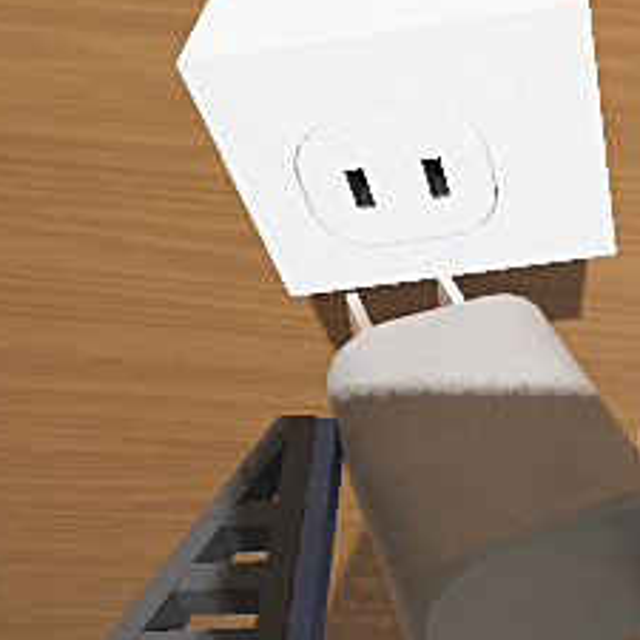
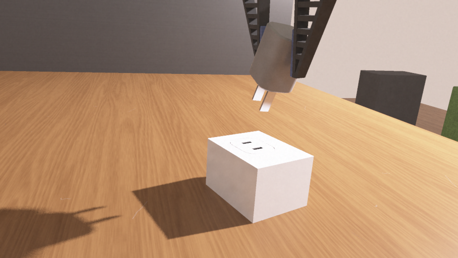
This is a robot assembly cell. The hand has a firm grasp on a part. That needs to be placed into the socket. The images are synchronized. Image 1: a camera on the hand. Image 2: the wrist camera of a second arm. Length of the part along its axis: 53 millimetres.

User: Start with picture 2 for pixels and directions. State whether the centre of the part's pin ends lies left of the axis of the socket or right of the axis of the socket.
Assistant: right
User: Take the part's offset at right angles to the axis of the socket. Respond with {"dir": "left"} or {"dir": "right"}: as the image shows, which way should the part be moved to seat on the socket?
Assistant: {"dir": "left"}
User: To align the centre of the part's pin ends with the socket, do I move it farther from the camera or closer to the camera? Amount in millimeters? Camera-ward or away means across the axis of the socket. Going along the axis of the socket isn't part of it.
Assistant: 1 mm farther
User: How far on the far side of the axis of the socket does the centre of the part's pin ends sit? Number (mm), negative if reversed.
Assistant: -1
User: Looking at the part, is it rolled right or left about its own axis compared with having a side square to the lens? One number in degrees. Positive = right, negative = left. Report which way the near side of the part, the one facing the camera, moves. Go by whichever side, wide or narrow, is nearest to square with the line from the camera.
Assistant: 36
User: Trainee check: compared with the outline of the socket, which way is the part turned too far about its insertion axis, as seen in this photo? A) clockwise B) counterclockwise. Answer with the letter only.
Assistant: A
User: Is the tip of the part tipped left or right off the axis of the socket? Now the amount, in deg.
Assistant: 16 degrees left
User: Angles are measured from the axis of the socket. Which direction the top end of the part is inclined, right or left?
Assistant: It is inclined to the right.
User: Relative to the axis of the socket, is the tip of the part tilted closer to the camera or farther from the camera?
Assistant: farther
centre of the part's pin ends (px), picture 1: [398, 299]
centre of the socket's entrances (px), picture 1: [398, 183]
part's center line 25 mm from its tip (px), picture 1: [459, 417]
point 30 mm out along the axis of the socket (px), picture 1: [380, 312]
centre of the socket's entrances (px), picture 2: [252, 145]
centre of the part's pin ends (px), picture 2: [259, 105]
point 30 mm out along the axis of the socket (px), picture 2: [255, 103]
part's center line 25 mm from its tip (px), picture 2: [273, 73]
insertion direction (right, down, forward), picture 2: [-0.06, 0.95, 0.29]
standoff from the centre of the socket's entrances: 29 mm
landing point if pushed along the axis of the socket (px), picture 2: [256, 146]
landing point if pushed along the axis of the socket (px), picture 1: [413, 174]
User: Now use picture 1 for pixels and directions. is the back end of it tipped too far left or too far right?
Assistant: right
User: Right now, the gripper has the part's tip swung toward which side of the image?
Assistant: Left
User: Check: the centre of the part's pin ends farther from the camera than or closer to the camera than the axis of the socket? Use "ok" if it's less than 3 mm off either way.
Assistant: ok
